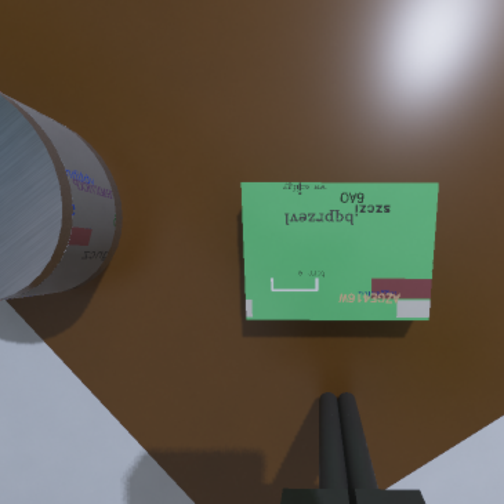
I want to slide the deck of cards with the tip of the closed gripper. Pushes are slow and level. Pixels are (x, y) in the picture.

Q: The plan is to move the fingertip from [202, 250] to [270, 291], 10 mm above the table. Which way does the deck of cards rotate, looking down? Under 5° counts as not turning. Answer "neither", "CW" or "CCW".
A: CCW
